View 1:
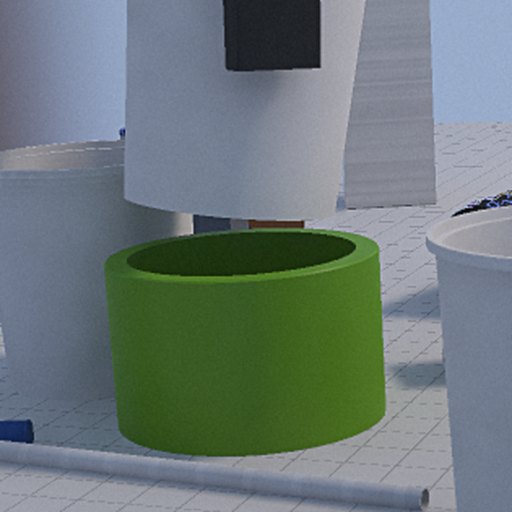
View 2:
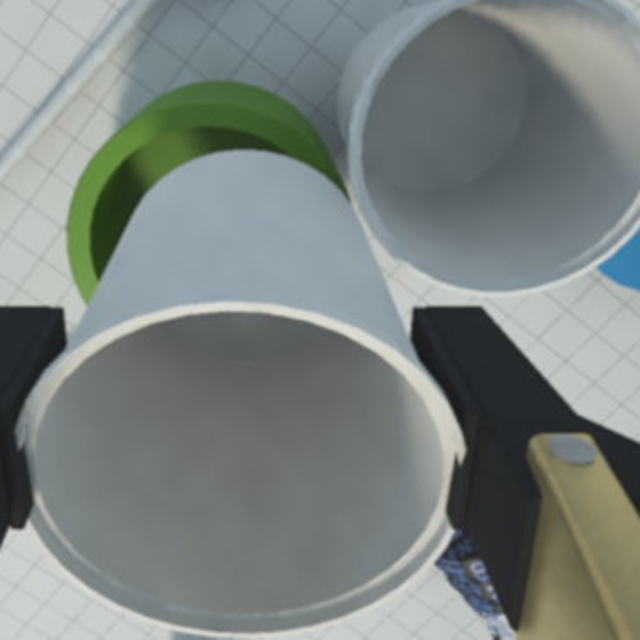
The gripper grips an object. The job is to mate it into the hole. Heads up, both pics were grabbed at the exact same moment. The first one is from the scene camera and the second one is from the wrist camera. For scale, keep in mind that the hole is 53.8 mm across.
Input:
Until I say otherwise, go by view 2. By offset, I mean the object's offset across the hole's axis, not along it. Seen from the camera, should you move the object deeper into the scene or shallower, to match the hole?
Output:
Deeper

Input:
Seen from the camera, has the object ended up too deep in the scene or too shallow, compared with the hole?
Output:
Too shallow

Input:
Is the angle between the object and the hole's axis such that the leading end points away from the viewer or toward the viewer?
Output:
toward

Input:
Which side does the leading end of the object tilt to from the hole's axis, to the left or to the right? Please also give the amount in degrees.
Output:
left, 1 degree
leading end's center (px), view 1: (229, 204)
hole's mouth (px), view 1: (241, 252)
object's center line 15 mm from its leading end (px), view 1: (234, 140)
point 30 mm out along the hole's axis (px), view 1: (232, 123)
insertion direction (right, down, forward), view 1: [0.06, 0.96, 0.27]
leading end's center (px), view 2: (245, 264)
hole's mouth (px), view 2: (210, 247)
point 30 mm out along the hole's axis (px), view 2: (199, 304)
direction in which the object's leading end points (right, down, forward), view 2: [0.03, -0.43, 0.90]
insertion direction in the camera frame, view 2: [0.03, -0.29, 0.96]
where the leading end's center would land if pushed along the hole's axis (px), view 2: (245, 247)
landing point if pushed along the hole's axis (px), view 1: (232, 247)
